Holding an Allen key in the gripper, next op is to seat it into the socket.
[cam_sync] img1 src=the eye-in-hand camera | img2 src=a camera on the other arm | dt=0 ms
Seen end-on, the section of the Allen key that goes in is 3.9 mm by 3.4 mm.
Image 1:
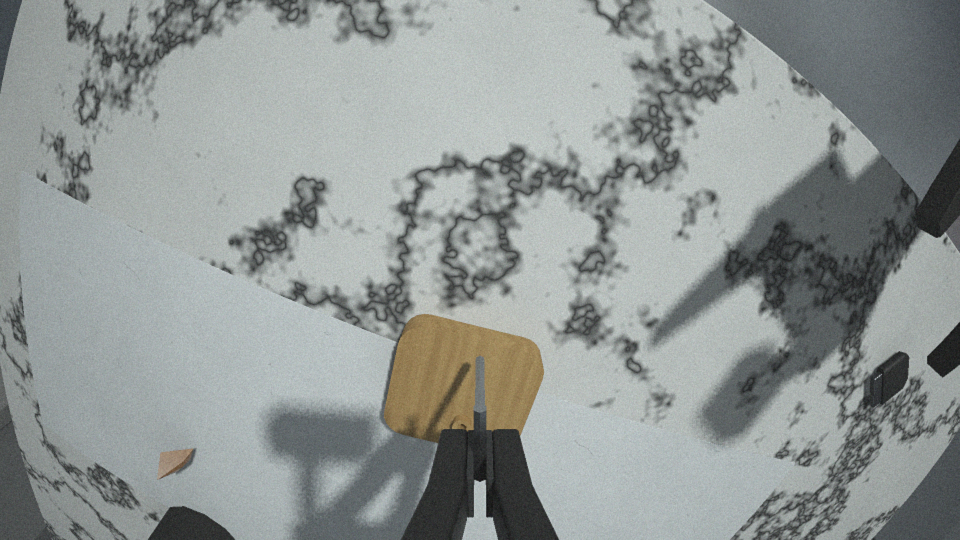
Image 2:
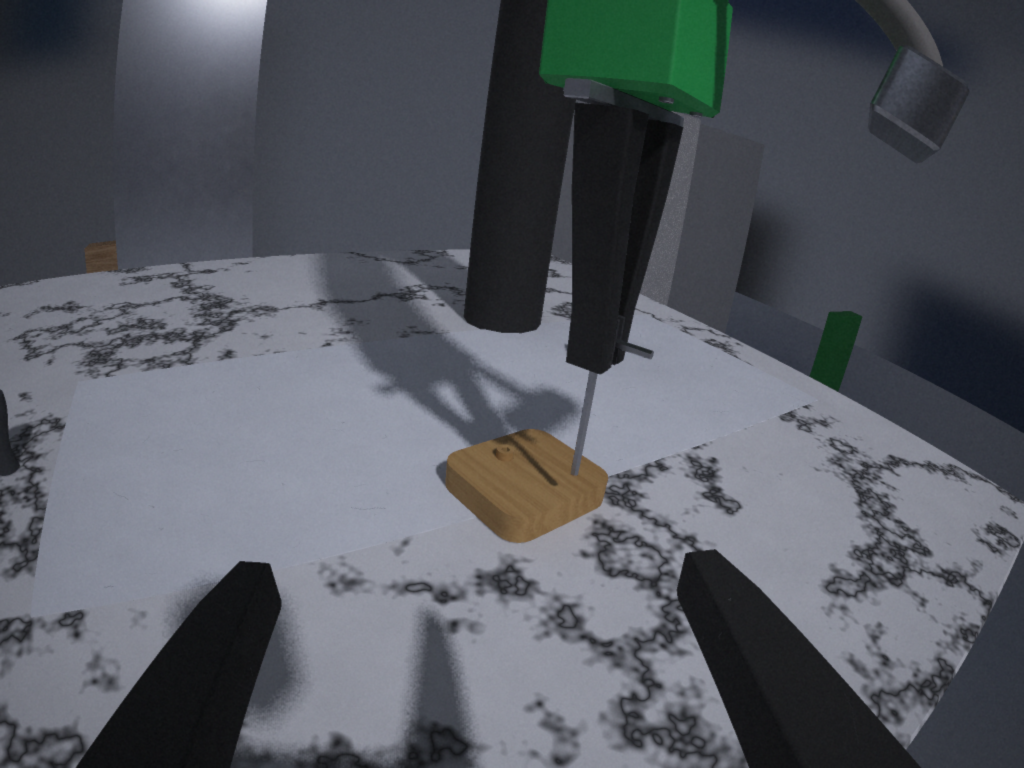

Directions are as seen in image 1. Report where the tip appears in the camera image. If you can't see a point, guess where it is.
[480, 359]
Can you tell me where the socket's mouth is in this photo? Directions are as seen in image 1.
[461, 428]
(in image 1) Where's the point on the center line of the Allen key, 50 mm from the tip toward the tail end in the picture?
[480, 437]
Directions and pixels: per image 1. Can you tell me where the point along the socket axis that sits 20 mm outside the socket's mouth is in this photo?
[459, 455]
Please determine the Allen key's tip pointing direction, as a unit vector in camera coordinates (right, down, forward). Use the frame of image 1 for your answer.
[0.00, -0.32, 0.95]
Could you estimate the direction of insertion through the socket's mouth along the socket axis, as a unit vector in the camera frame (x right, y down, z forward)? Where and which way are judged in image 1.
[0.02, -0.31, 0.95]
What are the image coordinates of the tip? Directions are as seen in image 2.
[574, 473]
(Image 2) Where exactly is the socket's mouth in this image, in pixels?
[505, 448]
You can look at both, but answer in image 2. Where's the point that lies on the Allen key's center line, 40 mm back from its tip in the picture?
[589, 395]
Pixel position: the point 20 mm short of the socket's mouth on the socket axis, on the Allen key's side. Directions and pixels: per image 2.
[510, 414]
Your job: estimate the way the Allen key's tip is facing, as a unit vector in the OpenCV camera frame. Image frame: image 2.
[-0.11, 0.90, 0.43]
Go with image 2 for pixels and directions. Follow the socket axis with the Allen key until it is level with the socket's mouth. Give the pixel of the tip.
[570, 491]
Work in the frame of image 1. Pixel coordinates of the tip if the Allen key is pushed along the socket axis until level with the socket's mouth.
[480, 347]
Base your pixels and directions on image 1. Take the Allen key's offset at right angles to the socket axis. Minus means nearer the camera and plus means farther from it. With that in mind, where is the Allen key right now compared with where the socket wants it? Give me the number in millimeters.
-44 mm
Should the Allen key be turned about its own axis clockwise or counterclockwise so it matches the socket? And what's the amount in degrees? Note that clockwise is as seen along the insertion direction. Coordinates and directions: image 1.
Can't tell exactly from this view: probably between 39° clockwise and 4° clockwise. I'd look again from closer, or from another side.
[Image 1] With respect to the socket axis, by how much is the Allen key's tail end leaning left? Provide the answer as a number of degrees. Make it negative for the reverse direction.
-1
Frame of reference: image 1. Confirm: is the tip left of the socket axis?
No
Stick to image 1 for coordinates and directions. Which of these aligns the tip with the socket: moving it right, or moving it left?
Left
